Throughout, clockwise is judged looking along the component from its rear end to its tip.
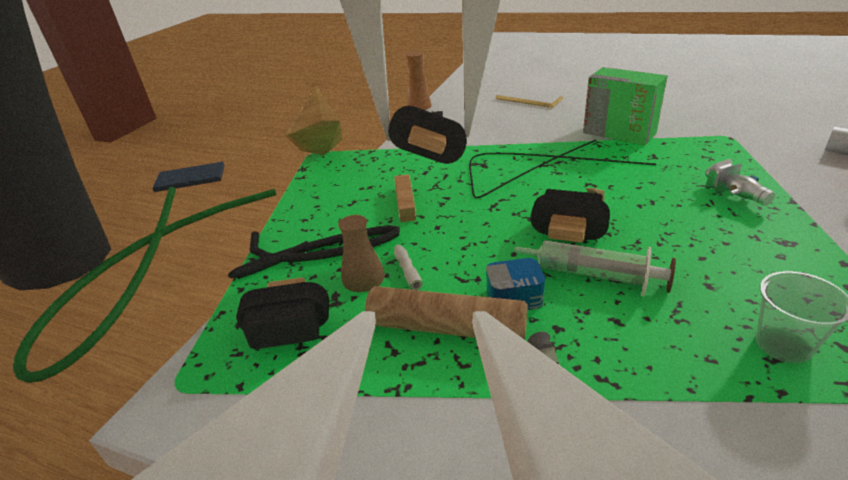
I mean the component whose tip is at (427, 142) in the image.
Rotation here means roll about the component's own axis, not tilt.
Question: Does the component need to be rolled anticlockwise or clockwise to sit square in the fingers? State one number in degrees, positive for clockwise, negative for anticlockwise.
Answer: 22.1
